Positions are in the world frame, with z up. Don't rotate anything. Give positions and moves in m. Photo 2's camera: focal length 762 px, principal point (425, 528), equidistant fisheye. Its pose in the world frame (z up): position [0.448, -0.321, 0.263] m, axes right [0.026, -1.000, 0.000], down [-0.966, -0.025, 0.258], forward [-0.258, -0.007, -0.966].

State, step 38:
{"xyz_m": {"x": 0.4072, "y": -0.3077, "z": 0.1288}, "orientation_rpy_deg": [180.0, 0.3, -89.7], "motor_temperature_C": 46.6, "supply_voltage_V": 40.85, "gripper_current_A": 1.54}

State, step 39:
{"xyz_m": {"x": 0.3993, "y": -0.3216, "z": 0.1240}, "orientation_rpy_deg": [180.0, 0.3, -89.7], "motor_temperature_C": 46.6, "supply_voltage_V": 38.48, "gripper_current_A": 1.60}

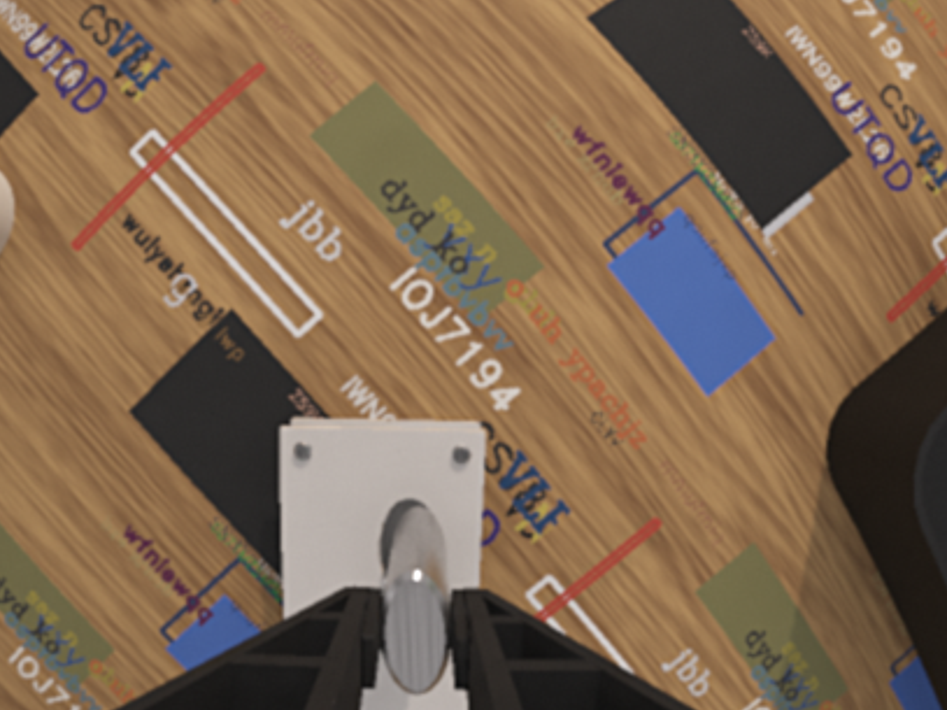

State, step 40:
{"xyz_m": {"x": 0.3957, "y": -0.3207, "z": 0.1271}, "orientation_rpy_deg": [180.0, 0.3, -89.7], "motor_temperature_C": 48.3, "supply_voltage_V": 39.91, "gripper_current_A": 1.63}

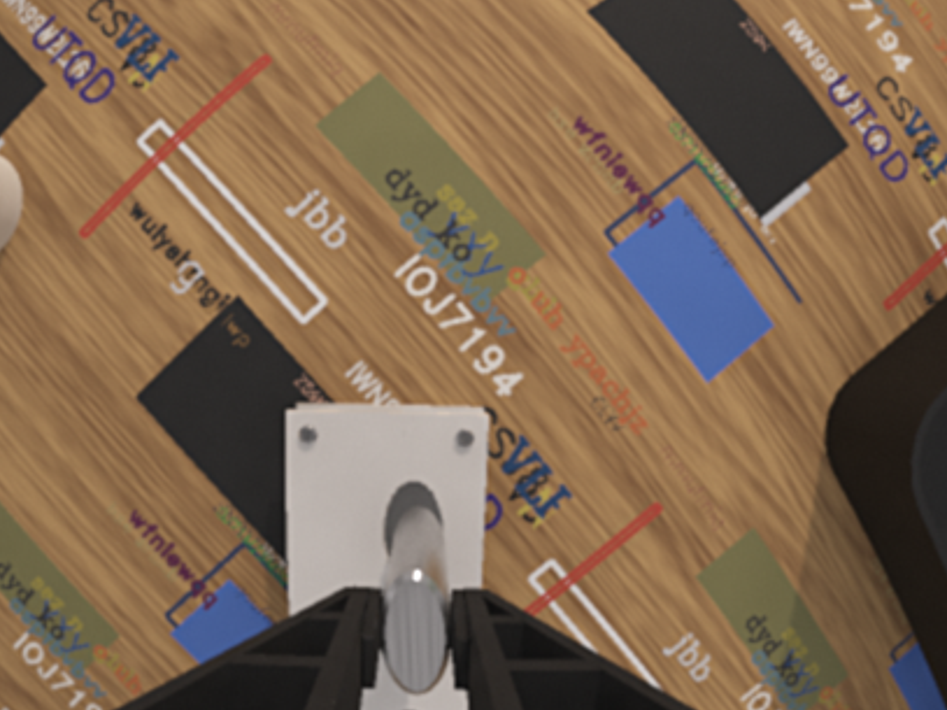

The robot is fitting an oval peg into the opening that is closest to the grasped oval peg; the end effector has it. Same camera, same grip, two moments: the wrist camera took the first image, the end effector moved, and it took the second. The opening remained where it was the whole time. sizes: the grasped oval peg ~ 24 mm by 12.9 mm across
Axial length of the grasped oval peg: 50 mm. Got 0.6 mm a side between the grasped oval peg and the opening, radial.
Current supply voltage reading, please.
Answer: 39.91 V
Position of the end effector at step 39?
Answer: {"x": 0.3993, "y": -0.3216, "z": 0.1240}
